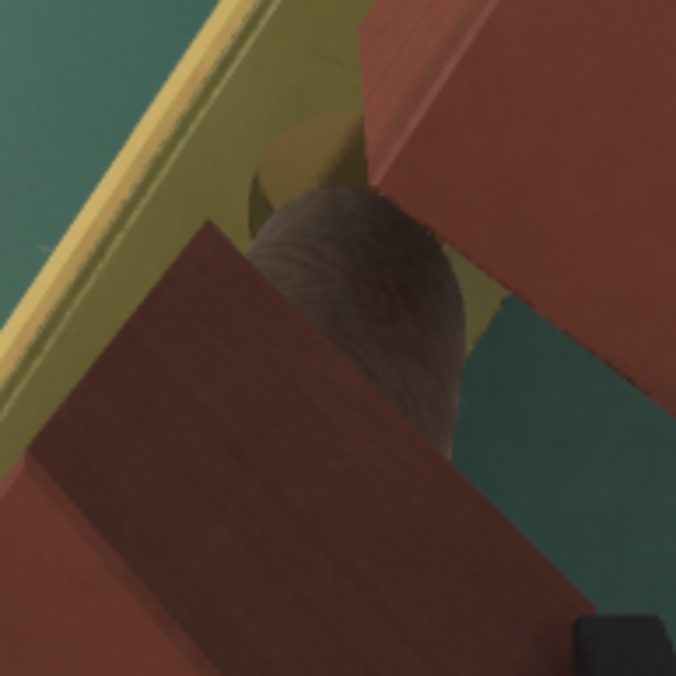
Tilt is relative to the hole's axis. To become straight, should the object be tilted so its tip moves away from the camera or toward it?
It should be tilted so its tip moves toward the camera.
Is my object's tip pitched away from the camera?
Yes.
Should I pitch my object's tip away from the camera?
No.
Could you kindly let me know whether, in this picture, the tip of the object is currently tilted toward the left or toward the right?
The tip is tilted toward the right.
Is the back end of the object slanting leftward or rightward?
It slants leftward.
